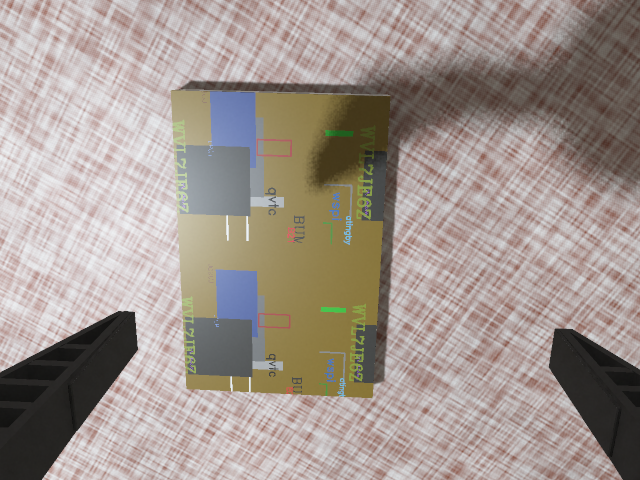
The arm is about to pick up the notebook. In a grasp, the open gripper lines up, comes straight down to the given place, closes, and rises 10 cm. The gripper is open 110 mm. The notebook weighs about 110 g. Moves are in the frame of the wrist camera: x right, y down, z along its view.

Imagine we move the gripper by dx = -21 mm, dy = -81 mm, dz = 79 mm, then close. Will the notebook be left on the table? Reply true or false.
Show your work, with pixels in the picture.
Open fingertips: (147, 102) and (417, 108)
Their height above the table: 8 mm
Way in: clear.
The fingers overlap it by 4 mm from their tips.
Width at the pads: 87 mm
Once gripped, the pads press on it head-on.
Weight: about 110 g
Center of mass: (280, 251), 64 mm horizontally from the middle of where it's gripped
The pads can hold that.
Answer: false

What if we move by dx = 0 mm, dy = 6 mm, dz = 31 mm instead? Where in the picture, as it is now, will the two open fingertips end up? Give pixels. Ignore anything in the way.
(168, 332) and (510, 346)

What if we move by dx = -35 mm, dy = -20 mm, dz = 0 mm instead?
(6, 256) and (417, 270)
